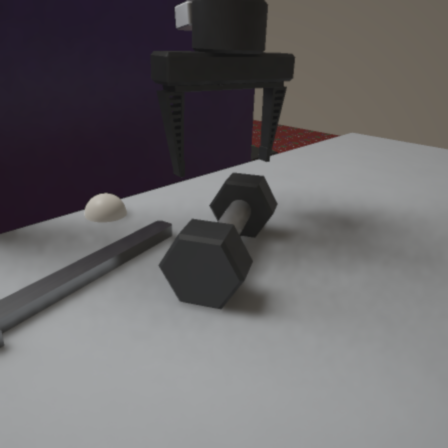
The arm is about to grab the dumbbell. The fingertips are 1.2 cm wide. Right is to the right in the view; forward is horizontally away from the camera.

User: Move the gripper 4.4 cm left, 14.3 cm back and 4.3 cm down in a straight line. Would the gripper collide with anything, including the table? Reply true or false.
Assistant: true
